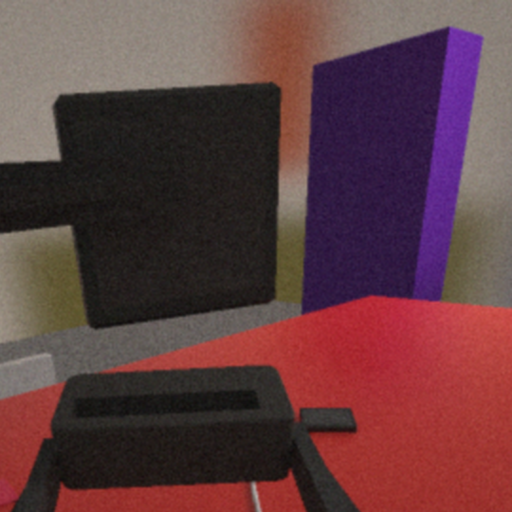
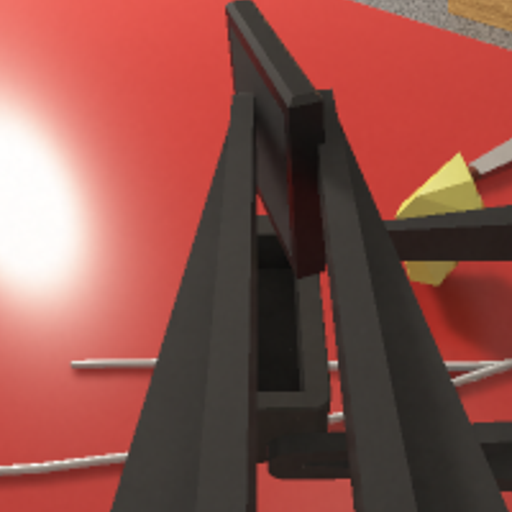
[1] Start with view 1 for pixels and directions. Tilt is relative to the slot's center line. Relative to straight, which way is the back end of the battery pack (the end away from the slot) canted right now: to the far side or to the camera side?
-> Far side
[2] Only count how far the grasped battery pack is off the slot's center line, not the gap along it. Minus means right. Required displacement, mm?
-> 6.4 mm
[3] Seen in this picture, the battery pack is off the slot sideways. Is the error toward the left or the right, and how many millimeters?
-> Toward the right, 6.4 mm
